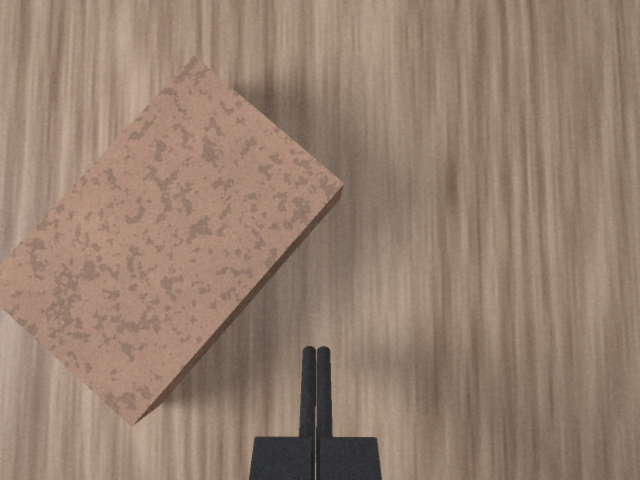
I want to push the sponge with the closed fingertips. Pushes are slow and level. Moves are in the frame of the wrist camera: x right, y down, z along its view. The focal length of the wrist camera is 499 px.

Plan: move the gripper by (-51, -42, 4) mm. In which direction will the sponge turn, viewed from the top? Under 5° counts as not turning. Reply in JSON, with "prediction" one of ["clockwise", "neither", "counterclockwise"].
{"prediction": "neither"}

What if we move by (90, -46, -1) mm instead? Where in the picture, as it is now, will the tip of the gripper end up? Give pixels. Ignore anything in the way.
(590, 220)

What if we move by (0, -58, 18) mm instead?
(316, 188)

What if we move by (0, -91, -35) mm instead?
(315, 40)
